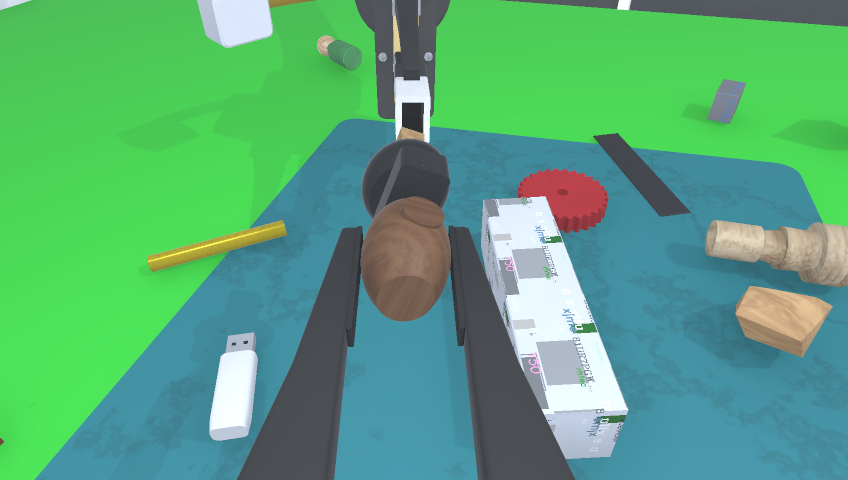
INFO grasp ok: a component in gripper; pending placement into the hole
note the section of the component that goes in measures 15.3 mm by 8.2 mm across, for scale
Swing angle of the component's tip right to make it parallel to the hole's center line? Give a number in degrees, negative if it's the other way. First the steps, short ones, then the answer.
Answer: Tip at (405, 147)
50 mm back along its center line: (405, 238)
If it were straight, that would be at (410, 240)
The difference has a component of 4.6 px left
At about 3.62 px/mm, that's 4.6 / 3.62 = 1.3 mm
Its back end leans asin(1.3 / 50) = 1° that way, so its tip points right
Final answer: -1
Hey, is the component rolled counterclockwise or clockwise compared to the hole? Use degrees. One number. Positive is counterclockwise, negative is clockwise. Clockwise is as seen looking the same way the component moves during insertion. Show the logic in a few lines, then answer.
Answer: Across its tip, its midline runs from (394, 144) to (415, 151)
Matched to the hole, that would run from (394, 147) to (416, 147)
So it's rolled about 20° clockwise
Final answer: -20
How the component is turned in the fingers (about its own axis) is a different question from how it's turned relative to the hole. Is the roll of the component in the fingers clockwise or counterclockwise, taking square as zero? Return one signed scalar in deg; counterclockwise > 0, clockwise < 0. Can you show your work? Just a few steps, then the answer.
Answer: Across its tip, its midline runs from (394, 144) to (415, 151)
Square in the fingers, that would run from (394, 147) to (416, 147)
So it's rolled about 20° clockwise
Final answer: -20
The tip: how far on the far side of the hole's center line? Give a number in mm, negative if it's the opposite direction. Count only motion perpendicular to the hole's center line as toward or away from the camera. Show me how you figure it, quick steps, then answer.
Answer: Tip at (405, 147), hole at (412, 120)
Gap along the axis ≈ 30.0 mm
Pushed straight in, it lands at (403, 108)
Its miss has a component of 12.7 px toward the camera
Scale that way ≈ 2.31 px/mm
Offset = 12.7 / 2.31 = 5.5 mm
Final answer: -5.5
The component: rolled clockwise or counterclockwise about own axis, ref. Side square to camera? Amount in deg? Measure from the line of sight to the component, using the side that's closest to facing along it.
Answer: Clockwise, 19 deg
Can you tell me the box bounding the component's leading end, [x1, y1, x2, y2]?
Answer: [388, 126, 423, 168]
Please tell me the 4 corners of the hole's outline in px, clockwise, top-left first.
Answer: (401, 102), (423, 102), (423, 138), (402, 138)
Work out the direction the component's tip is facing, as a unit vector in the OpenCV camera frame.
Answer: [-0.02, -0.63, 0.77]
